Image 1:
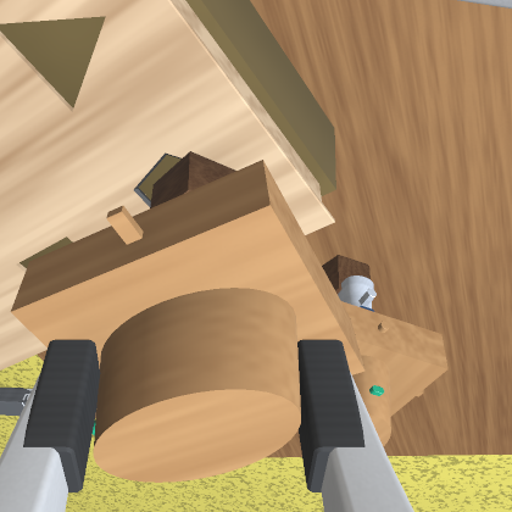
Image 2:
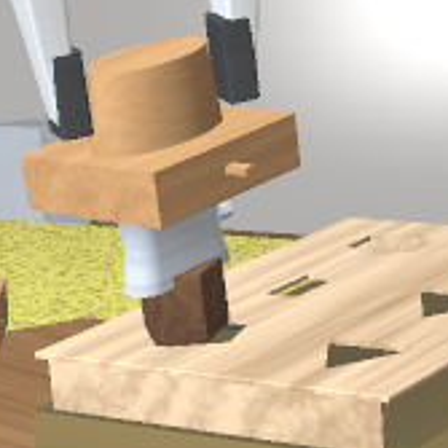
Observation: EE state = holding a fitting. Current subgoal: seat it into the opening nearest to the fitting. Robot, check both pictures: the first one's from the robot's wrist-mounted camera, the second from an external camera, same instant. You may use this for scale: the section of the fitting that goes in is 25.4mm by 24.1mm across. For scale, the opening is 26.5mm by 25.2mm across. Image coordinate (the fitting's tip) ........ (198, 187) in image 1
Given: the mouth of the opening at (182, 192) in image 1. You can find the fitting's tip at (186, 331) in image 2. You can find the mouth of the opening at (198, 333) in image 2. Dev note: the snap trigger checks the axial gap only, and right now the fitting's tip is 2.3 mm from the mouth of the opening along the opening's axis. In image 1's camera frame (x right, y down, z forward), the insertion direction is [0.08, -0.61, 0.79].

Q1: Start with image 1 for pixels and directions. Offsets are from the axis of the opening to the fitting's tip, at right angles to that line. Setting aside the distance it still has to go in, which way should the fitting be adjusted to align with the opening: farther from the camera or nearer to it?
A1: Farther
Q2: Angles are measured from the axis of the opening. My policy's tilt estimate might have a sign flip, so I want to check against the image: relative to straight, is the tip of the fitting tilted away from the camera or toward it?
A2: The tip is tilted away from the camera.
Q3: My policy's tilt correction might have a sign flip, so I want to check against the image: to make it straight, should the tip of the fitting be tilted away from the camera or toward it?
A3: The tip should be tilted toward the camera.
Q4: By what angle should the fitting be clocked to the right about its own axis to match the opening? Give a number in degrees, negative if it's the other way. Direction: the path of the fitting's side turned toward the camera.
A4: -8
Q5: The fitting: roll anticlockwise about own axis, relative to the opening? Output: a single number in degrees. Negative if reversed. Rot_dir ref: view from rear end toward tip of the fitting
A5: -8
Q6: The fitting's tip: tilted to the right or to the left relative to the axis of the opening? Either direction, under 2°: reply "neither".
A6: Left
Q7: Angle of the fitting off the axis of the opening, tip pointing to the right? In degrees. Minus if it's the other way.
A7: -4
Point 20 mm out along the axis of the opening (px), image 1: (174, 236)
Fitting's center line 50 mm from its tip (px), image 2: (162, 165)
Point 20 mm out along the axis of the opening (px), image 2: (193, 266)
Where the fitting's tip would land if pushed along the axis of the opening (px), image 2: (186, 339)
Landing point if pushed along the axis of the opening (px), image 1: (198, 182)
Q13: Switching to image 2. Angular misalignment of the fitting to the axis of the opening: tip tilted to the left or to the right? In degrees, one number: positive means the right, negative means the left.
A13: +3
